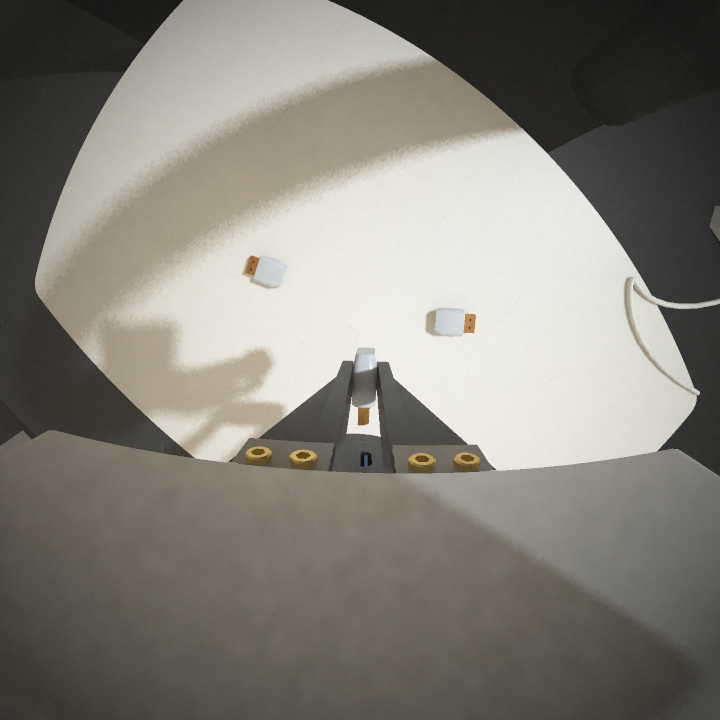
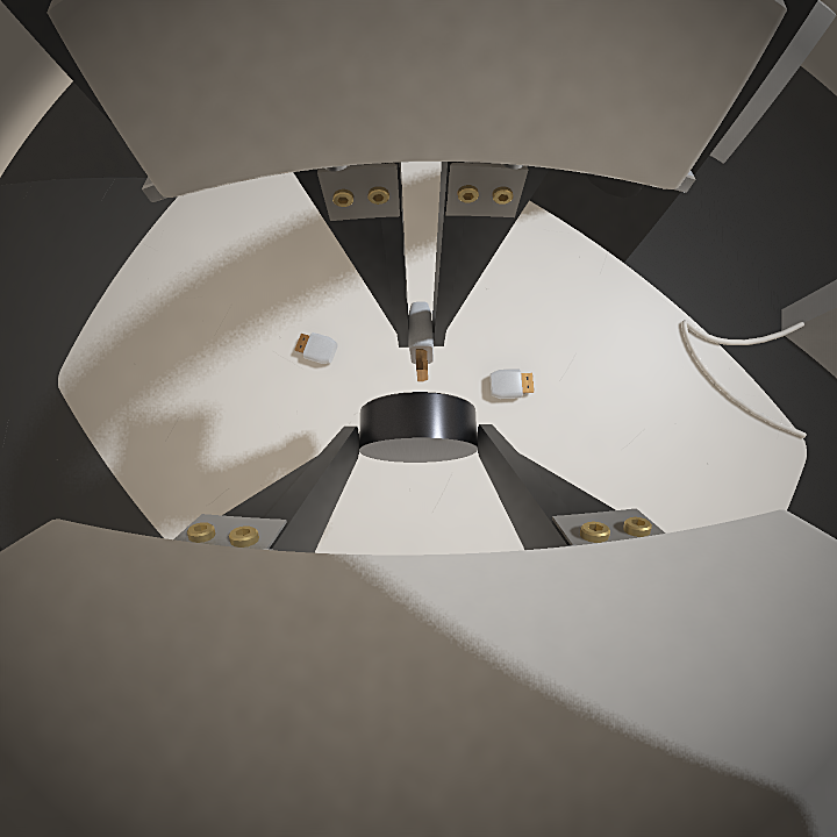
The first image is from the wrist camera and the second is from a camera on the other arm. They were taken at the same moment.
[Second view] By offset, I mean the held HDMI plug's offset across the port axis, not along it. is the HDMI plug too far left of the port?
yes
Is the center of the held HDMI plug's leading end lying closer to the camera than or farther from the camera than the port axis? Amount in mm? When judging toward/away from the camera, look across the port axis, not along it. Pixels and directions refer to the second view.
Farther, 7 mm
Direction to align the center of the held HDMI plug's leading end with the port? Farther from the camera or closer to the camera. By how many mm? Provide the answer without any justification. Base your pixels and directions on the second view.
Closer, 7 mm
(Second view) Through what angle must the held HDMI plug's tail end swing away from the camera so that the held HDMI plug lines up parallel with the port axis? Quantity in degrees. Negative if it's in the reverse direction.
+2
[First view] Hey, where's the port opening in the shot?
[366, 459]
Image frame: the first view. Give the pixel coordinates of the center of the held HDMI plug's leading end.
[363, 419]
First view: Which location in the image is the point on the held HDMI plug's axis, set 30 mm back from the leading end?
[365, 351]
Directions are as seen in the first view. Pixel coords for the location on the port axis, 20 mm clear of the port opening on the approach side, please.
[368, 415]
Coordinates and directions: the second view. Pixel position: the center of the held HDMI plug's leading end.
[422, 375]
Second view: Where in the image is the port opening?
[428, 406]
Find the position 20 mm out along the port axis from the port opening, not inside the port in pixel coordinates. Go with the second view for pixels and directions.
[426, 358]
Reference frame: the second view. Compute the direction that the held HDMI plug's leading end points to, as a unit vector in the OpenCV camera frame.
[0.03, 0.97, -0.25]
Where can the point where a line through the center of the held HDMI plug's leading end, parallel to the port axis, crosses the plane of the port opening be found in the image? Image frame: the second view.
[423, 412]
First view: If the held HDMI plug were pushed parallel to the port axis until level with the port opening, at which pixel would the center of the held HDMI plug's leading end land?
[362, 451]
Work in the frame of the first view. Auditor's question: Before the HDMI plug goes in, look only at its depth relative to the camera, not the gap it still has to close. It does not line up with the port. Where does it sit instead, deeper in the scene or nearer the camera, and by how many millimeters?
Deeper in the scene, 7 mm
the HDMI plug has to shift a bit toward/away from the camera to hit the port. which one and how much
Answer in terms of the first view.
toward, 7 mm
